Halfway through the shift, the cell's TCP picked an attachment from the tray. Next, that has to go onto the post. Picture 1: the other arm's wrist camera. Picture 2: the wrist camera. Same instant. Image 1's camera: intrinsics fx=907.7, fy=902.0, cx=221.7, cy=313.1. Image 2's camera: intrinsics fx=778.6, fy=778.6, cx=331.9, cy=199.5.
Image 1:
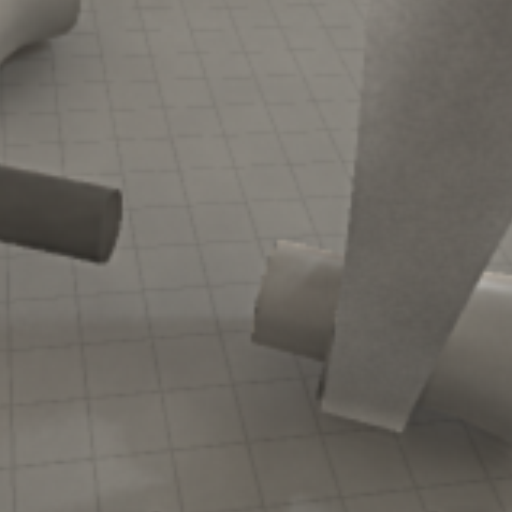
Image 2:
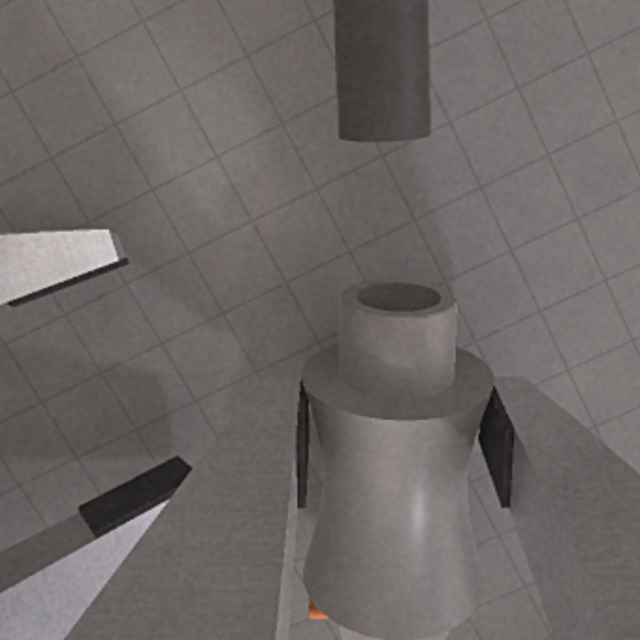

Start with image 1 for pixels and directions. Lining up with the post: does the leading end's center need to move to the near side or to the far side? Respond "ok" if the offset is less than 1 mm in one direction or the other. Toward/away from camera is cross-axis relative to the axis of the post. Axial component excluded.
Near side
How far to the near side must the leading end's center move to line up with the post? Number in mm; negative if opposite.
8.0
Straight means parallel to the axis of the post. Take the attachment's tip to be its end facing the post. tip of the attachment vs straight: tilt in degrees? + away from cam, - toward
+2°
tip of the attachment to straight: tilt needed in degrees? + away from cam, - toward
-2°
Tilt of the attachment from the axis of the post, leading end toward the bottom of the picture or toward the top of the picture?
Up
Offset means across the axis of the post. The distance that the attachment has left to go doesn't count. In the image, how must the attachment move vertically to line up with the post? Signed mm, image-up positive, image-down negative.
+5.5 mm
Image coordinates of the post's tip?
(110, 227)
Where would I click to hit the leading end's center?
(265, 291)
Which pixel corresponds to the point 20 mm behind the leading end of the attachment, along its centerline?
(369, 317)
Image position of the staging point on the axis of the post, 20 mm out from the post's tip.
(215, 249)
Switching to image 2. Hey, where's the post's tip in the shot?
(384, 135)
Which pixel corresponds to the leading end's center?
(398, 296)
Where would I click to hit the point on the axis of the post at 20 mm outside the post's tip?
(388, 259)
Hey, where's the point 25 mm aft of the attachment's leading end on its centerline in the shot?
(395, 426)
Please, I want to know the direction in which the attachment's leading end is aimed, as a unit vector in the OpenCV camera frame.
[0.00, -0.98, -0.22]
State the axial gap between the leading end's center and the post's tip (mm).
29.7
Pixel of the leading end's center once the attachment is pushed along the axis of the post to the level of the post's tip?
(393, 127)
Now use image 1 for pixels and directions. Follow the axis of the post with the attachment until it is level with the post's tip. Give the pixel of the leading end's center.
(115, 257)
